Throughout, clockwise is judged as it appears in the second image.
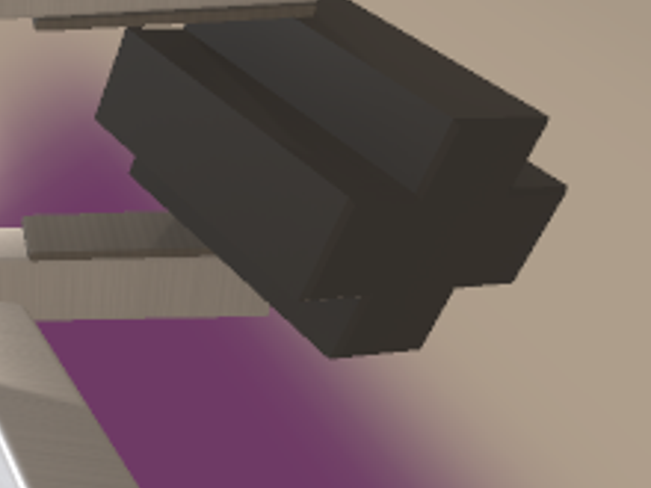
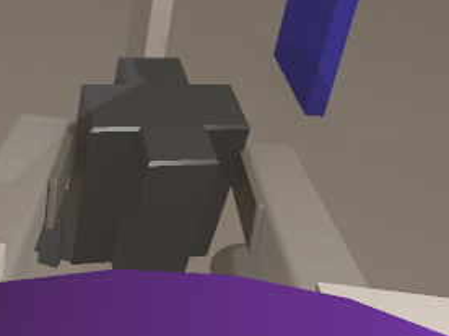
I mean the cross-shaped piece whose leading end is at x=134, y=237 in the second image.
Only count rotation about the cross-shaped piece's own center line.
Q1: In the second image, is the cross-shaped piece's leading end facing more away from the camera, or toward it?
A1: Away
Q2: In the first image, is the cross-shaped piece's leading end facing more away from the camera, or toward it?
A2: Toward
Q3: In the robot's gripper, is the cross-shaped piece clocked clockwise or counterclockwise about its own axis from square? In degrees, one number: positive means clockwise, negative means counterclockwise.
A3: -15.0
